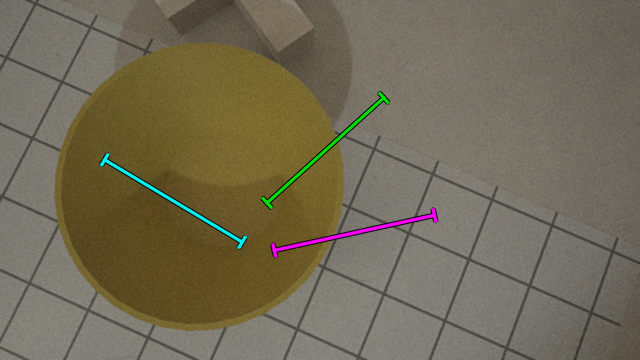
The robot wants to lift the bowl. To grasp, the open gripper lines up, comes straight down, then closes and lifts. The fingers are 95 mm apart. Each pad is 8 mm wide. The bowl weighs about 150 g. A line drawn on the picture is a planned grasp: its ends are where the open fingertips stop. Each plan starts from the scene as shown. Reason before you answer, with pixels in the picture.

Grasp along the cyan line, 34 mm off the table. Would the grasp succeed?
Open fingertips: (104, 159) and (242, 242)
Way in: a finger hits the bowl at (69, 154).
Answer: No

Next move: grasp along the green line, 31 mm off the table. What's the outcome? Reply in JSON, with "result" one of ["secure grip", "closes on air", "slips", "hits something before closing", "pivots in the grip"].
Open fingertips: (267, 202) and (383, 97)
Way in: clear.
The fingers overlap it by 23 mm from their tips.
Width at the pads: 24 mm
Once gripped, the pads press on it about 30° from head-on.
Weight: about 150 g
Center of mass: (216, 186), 67 mm horizontally from the middle of where it's gripped
That's more twist than the pads can resist.
Answer: {"result": "pivots in the grip"}
